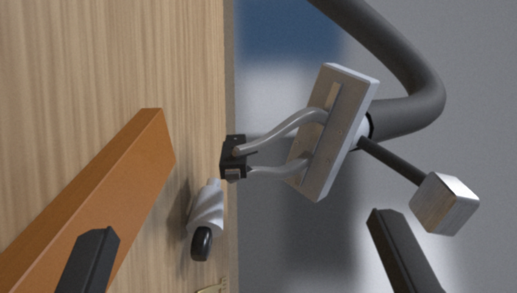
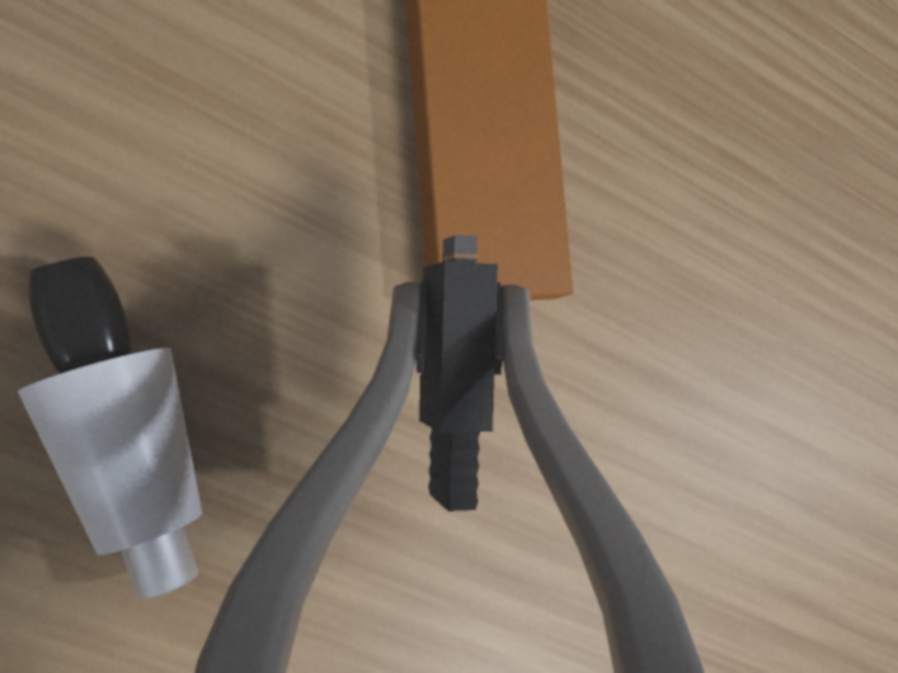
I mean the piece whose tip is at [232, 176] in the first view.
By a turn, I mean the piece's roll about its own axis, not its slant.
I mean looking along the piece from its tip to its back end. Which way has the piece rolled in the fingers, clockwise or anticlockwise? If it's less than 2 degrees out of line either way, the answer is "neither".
Anticlockwise
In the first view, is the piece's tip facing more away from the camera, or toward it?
Toward
